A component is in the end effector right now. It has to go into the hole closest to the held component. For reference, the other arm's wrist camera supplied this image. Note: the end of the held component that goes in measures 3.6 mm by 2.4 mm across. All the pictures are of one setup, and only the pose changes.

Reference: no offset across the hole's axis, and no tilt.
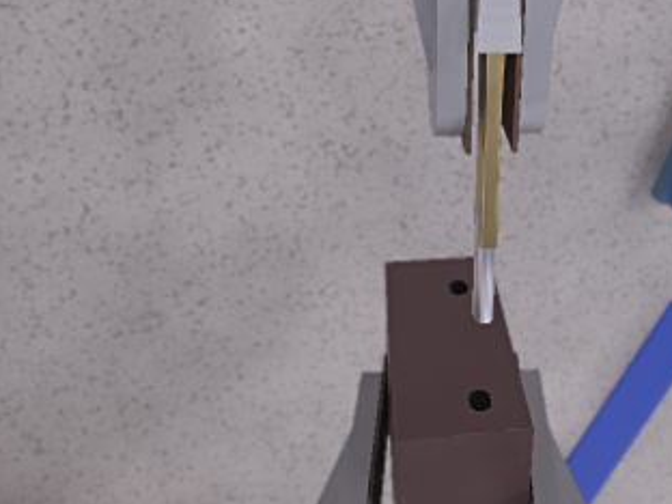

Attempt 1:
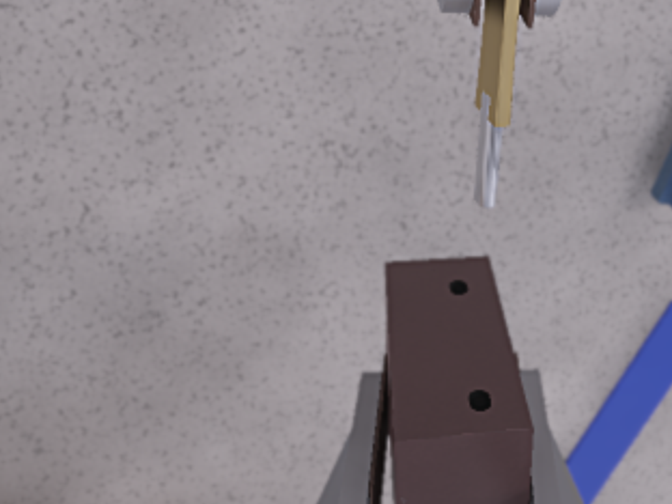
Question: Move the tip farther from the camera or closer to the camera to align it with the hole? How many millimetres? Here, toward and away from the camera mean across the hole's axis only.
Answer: closer, 5.8 mm

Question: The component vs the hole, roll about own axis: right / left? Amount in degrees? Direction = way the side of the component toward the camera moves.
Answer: right, 15°

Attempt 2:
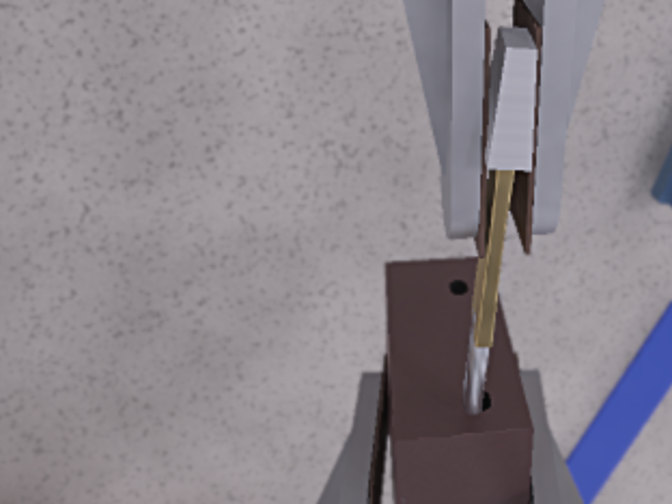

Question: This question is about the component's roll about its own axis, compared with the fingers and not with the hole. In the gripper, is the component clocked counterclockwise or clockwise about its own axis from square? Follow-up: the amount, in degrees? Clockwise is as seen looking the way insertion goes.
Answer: clockwise, 2°

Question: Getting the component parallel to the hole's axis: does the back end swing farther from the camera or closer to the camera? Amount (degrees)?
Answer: 0°

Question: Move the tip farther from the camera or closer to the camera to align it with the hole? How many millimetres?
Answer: farther, 2.5 mm

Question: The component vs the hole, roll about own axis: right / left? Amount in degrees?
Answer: left, 2°

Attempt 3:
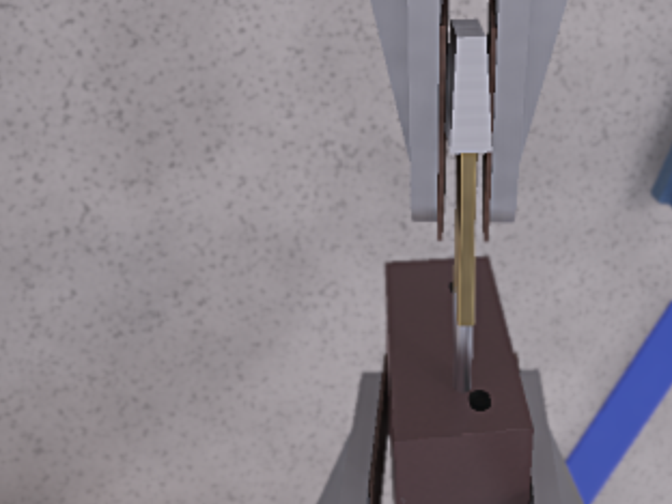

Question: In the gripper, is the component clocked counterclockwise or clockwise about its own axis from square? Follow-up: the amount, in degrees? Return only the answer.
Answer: counterclockwise, 7°

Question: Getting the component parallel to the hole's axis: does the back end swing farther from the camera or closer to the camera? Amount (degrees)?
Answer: closer, 1°

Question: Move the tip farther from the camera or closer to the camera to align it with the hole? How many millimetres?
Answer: closer, 2.8 mm

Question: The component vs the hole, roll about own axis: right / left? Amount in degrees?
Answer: 0°

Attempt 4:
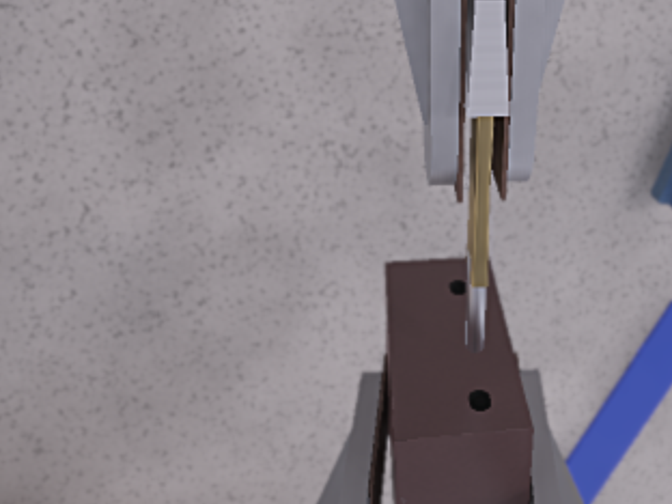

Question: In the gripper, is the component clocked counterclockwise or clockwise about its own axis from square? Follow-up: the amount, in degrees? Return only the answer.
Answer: 0°

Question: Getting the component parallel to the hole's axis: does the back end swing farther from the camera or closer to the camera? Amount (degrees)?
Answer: farther, 2°

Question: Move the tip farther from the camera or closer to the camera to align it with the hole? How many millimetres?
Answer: closer, 6.1 mm

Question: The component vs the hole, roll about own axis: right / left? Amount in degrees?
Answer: 0°

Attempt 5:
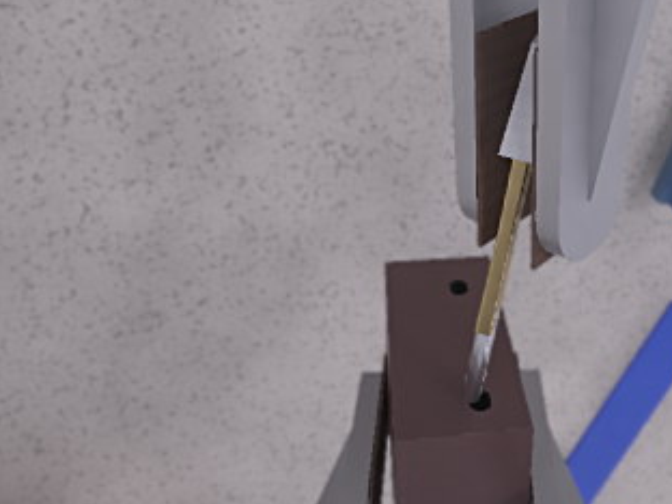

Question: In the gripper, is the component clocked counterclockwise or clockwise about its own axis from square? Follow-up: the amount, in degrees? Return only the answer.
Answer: counterclockwise, 26°

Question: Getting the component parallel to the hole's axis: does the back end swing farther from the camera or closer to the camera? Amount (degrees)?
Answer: closer, 2°

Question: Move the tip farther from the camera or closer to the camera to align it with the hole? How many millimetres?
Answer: closer, 0.7 mm

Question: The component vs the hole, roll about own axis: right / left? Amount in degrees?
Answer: left, 21°

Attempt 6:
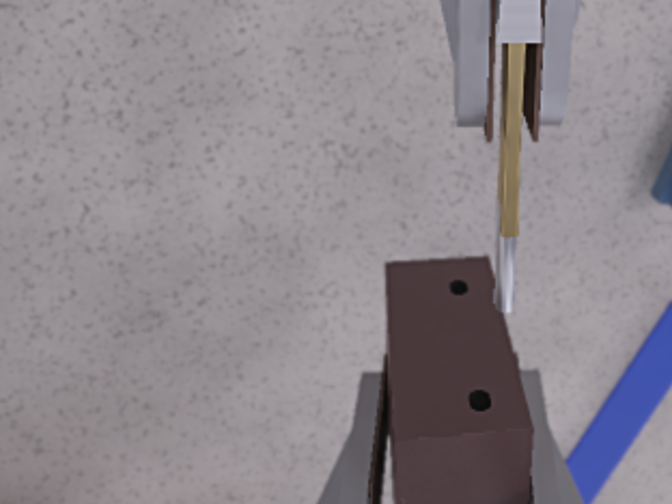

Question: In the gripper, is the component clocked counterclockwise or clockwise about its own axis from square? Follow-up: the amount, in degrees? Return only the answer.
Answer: 0°

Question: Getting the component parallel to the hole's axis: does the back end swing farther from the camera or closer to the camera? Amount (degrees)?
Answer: closer, 1°

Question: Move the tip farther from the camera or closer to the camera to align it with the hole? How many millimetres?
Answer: closer, 2.2 mm

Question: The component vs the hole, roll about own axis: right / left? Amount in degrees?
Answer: left, 3°

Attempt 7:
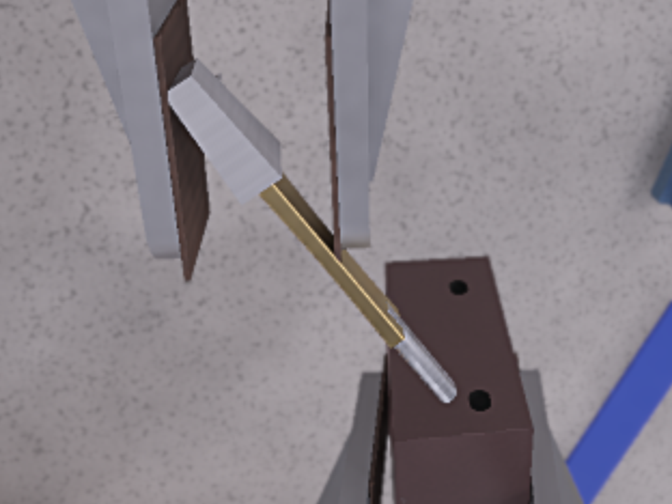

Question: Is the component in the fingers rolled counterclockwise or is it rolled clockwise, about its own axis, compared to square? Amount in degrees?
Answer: counterclockwise, 6°

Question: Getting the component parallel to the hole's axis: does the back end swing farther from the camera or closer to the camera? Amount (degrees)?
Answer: farther, 3°

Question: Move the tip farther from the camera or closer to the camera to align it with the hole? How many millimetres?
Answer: farther, 5.3 mm

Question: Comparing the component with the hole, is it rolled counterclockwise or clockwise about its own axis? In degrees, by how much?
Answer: counterclockwise, 6°
